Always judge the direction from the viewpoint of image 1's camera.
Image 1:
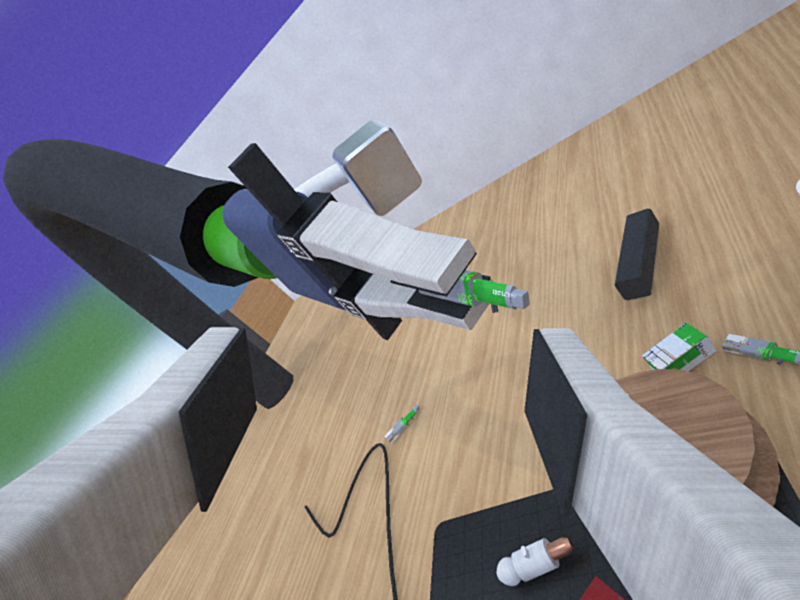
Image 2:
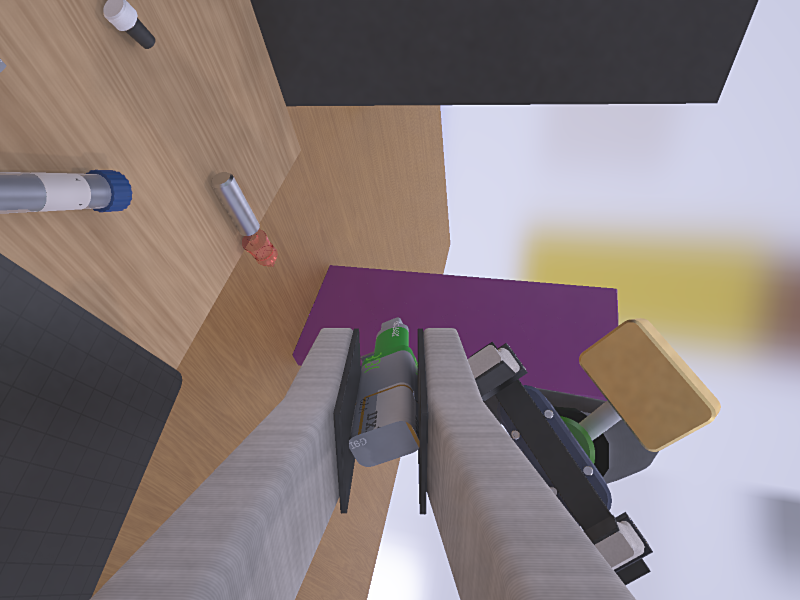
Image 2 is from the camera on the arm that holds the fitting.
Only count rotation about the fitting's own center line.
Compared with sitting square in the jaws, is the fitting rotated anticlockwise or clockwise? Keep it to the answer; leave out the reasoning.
Clockwise
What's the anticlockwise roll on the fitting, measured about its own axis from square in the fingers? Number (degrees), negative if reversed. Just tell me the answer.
-23
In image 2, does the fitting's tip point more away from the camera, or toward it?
Away
